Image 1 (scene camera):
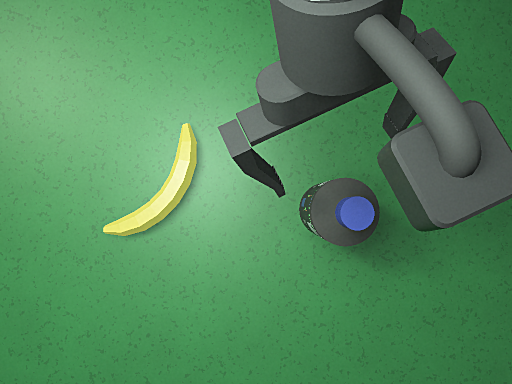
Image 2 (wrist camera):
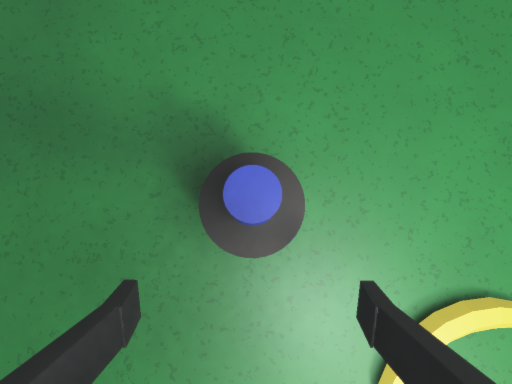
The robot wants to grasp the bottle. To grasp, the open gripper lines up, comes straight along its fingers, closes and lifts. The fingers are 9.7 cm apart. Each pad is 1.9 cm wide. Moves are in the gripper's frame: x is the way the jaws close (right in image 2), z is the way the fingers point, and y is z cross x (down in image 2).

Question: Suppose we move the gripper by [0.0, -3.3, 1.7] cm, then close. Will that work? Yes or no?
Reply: No

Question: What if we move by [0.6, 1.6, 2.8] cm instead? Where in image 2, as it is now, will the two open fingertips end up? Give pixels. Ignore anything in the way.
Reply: [169, 293] and [350, 294]

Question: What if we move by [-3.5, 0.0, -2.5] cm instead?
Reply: [21, 338] and [283, 338]
